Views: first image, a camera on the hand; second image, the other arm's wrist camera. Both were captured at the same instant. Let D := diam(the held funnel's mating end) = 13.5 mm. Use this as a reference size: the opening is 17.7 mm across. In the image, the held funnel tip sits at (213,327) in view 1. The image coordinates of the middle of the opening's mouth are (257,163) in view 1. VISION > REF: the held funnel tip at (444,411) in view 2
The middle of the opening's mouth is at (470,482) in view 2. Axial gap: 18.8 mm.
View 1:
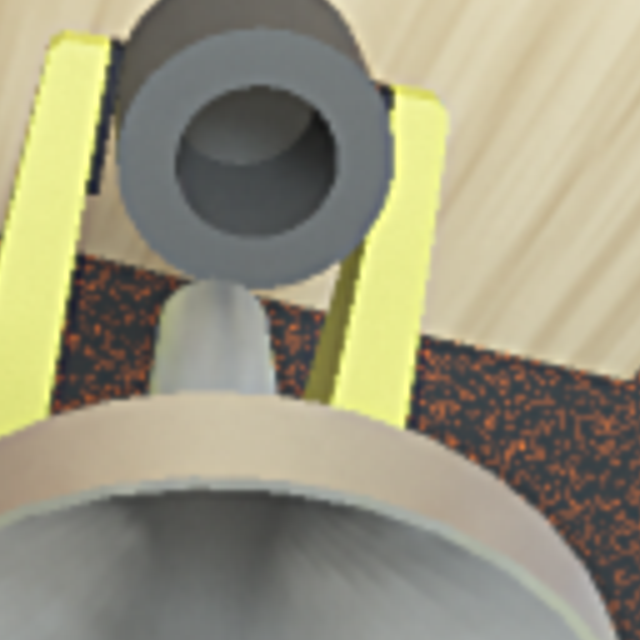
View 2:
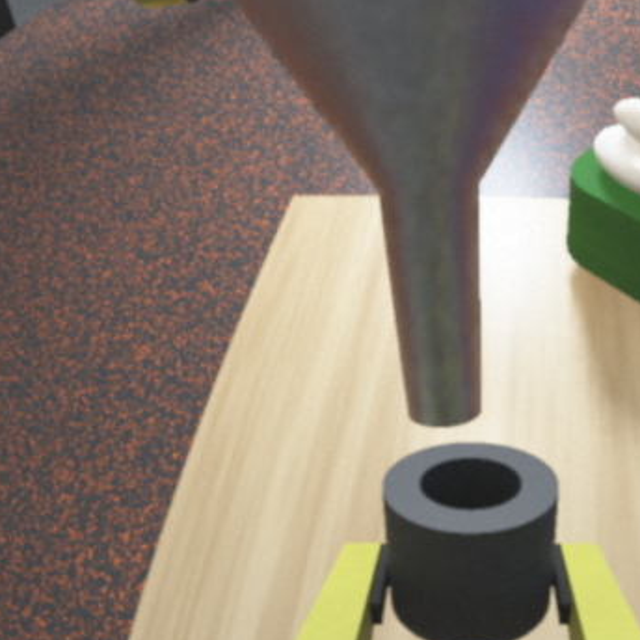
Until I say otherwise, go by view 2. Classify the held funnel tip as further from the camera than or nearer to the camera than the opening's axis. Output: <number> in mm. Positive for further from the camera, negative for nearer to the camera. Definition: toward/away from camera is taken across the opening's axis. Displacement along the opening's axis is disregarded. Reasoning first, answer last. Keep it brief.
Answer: View 2: tip at (444,411), opening at (470,482)
View 1: tip at (213,327), opening at (257,163)
Let g be the gap along the axis, d the offset away from view 2's camera, and s the offset to the right in view 2
s ≈ -3.9 mm
In view 2 it looks 10.3 mm out along the axis: 0.86 g + 0.52 d + 0.01 s = 10.3
In view 1 it looks 15.2 mm out along the axis: 0.37 g - 0.87 d + 0.34 s = 15.2
Solving: g = 18.7 mm, d = -11.0 mm
=> -11.0

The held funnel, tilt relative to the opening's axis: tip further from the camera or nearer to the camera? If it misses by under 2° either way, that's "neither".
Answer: neither

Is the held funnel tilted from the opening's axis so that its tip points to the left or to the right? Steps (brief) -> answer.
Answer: Tip at (444,411)
50 mm back along its center line: (420,53)
If it were straight, that would be at (441,52)
The difference has a component of 21.2 px to the left
At about 7.74 px/mm, that's 21.2 / 7.74 = 2.7 mm
Its back end leans asin(2.7 / 50) = 3° that way, so its tip points to the right
=> right

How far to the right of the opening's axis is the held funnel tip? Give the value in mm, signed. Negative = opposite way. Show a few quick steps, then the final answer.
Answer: Tip at (444,411), opening at (470,482)
Gap along the axis ≈ 18.8 mm
Pushed straight in, it lands at (446,518)
Its miss has a component of 24.1 px to the left
Scale that way ≈ 6.1 px/mm
Offset = 24.1 / 6.1 = 4.0 mm
=> -4.0
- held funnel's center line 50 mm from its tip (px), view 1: (211,615)
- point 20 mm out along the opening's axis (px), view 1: (272,236)
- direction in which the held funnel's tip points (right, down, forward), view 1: [0.02, -0.31, 0.95]
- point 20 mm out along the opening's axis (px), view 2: (470,374)
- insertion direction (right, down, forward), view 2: [0.00, 0.96, 0.28]
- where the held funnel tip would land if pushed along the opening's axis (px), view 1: (203,252)

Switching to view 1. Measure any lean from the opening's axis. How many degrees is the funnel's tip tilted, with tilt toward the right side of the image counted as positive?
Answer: 3°

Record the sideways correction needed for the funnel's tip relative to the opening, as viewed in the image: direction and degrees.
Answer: Left, 3°
